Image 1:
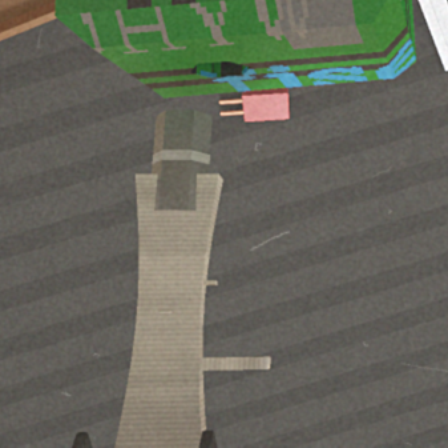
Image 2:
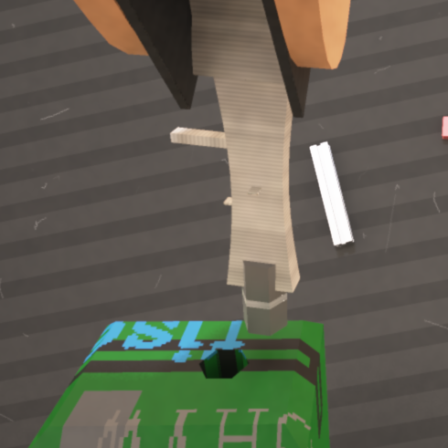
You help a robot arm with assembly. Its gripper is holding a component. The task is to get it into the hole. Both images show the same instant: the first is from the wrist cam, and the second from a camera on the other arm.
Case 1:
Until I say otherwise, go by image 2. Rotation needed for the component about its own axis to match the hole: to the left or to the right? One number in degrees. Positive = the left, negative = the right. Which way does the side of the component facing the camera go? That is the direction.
-9

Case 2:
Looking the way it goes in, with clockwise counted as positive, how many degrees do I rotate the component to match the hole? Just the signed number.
-9

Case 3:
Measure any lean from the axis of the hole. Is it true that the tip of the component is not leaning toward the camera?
Yes

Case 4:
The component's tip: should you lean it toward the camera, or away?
toward

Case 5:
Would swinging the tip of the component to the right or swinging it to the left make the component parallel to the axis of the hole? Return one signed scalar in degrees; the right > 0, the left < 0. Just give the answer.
3

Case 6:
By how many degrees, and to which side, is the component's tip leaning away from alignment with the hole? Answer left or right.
3 degrees, left

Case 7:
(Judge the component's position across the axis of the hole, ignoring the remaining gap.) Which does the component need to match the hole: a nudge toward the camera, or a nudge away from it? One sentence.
It needs a nudge toward the camera.

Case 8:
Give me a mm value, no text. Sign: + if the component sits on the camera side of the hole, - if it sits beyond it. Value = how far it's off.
-1.8
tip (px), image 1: (184, 115)
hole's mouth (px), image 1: (220, 69)
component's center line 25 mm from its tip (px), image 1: (162, 429)
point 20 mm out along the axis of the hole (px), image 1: (221, 318)
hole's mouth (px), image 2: (224, 363)
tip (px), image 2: (265, 323)
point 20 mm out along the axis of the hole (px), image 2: (198, 187)
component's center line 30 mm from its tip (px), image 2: (254, 35)
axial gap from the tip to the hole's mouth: 2.9 mm
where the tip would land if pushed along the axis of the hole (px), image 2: (267, 345)
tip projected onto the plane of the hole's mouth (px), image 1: (184, 82)
